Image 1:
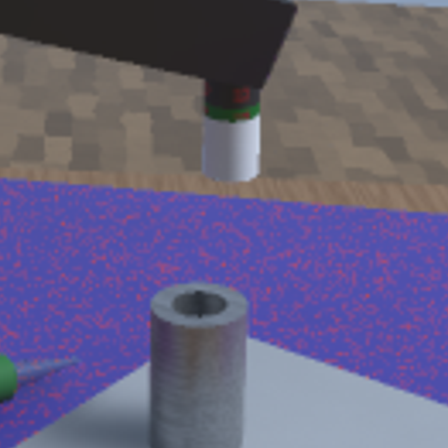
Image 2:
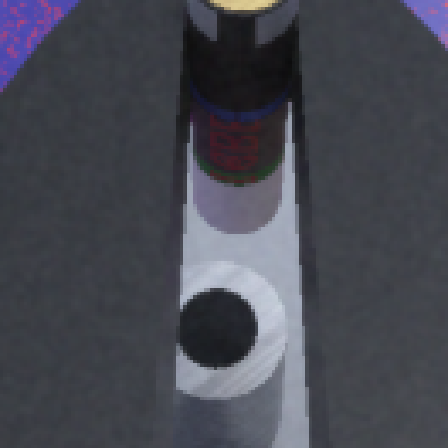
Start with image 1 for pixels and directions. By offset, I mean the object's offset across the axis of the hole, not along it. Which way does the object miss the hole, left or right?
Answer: right

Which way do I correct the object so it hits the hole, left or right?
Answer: left

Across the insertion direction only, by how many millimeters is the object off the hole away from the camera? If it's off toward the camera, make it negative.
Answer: -1.4 mm

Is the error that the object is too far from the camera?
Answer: No
